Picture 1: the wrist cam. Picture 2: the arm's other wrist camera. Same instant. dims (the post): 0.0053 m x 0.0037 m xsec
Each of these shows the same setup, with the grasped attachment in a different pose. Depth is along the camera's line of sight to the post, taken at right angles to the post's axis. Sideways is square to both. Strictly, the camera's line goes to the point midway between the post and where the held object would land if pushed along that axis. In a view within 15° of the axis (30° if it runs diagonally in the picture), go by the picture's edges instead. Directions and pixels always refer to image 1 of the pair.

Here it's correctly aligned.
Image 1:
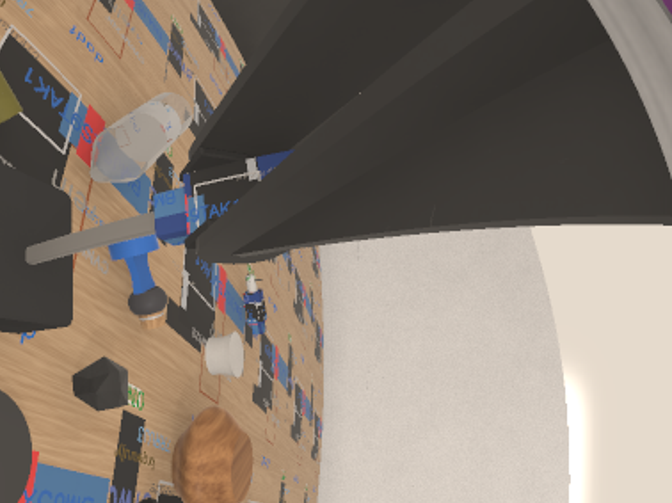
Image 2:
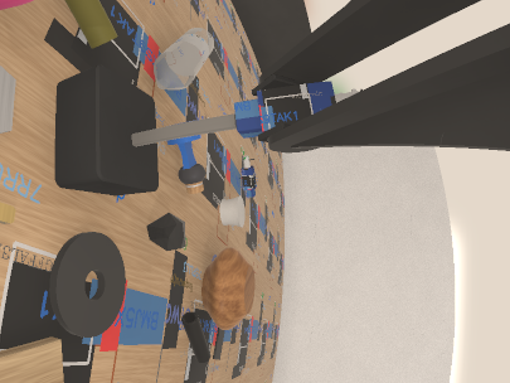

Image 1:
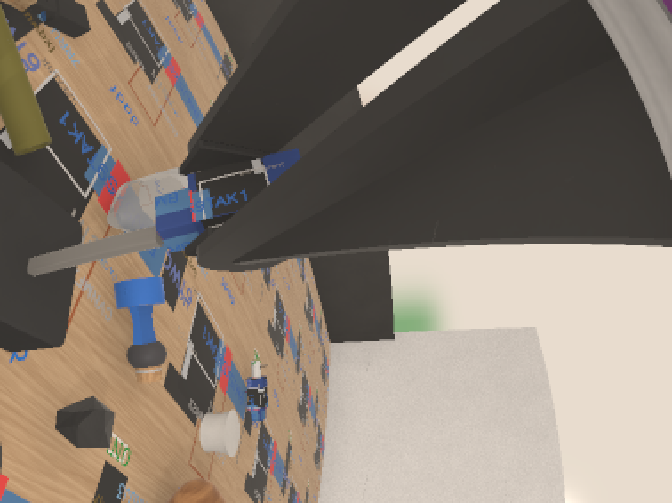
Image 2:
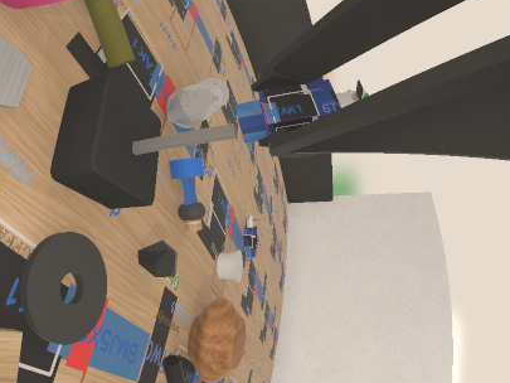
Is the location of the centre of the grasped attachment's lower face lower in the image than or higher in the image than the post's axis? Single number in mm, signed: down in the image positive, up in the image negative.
-3
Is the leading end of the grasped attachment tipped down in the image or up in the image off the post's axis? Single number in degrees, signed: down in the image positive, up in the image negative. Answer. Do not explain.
2.2
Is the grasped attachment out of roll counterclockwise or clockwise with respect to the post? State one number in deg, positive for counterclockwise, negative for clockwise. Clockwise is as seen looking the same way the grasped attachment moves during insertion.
-2.6
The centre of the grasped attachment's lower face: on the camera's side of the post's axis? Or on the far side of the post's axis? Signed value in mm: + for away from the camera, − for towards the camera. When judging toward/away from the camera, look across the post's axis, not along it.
-3
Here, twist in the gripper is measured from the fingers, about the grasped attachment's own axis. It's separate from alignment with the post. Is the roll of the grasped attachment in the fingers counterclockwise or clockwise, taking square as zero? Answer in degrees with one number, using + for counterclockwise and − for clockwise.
-17.7
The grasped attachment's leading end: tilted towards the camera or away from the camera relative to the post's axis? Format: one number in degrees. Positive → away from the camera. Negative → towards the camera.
-10.6
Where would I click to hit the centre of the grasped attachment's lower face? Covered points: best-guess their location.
(162, 225)

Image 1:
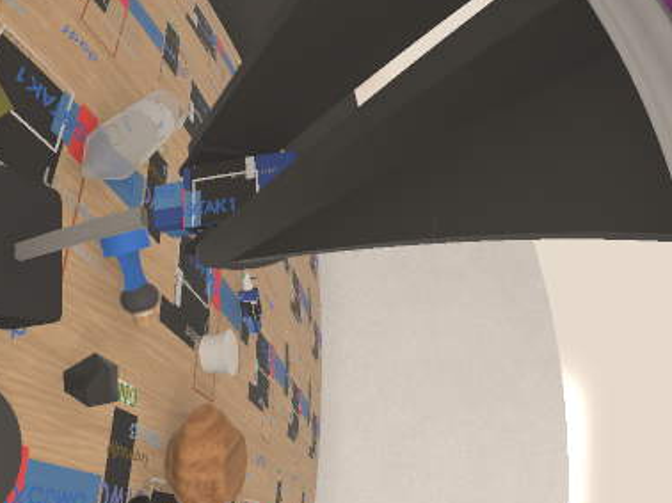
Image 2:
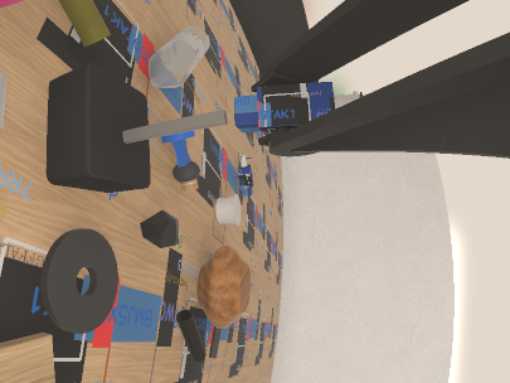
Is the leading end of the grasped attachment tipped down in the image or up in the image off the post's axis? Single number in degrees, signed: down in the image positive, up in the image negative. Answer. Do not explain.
-3.6
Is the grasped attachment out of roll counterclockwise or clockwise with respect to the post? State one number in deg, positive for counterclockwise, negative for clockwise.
0.0
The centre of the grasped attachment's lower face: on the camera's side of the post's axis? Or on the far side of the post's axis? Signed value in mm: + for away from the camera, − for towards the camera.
2
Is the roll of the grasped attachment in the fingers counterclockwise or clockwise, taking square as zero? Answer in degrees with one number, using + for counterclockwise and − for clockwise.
-0.1
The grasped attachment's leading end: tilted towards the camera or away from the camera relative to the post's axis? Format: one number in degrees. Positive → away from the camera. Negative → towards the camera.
5.0
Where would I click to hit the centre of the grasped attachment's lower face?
(163, 212)

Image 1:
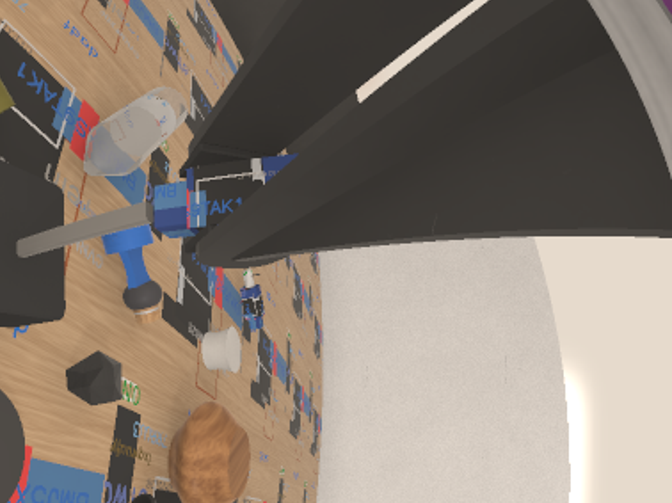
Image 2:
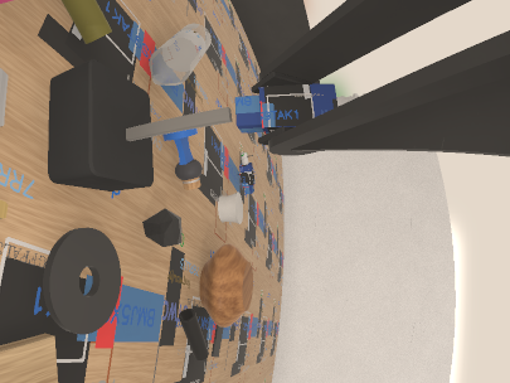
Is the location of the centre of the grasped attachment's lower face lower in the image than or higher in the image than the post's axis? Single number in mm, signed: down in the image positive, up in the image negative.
1
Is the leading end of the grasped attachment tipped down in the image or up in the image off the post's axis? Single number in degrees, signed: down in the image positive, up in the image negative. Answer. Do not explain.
-4.7
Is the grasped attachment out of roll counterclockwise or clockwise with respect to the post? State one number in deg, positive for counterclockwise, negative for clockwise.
-0.4
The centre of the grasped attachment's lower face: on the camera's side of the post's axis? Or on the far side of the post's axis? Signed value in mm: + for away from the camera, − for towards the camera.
2
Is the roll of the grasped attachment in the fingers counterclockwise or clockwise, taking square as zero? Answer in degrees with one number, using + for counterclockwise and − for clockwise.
0.1
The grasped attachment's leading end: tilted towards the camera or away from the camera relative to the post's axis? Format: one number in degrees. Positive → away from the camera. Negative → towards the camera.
-1.4
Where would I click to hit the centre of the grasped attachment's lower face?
(162, 212)

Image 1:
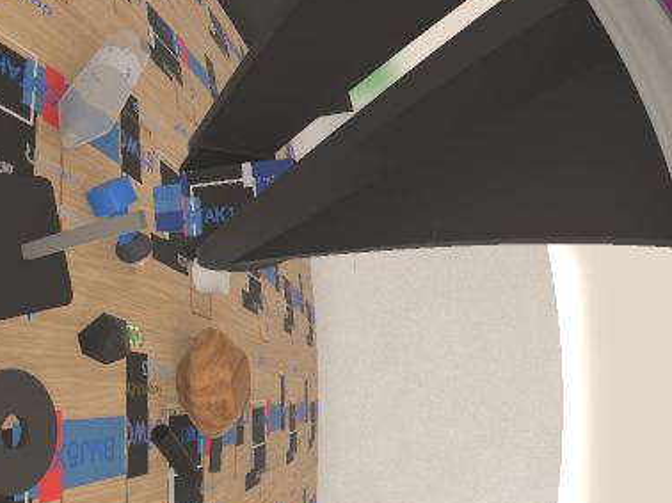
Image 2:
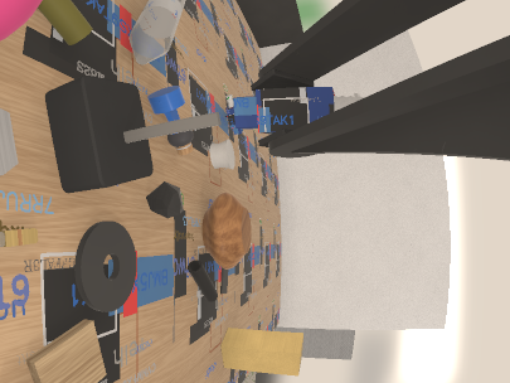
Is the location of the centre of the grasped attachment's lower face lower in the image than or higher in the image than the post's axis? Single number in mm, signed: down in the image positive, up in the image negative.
-1
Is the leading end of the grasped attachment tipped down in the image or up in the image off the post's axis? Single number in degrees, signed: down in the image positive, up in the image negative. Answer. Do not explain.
-5.3
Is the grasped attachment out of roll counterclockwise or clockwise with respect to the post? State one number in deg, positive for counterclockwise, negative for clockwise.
-1.3
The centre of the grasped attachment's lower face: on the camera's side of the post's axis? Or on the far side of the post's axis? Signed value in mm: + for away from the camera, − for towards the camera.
-6
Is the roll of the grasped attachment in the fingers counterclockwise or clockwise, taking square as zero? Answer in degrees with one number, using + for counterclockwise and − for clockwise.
14.1
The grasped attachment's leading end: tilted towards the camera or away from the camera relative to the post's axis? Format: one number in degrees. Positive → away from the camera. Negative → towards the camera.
7.8
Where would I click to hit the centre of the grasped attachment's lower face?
(164, 210)
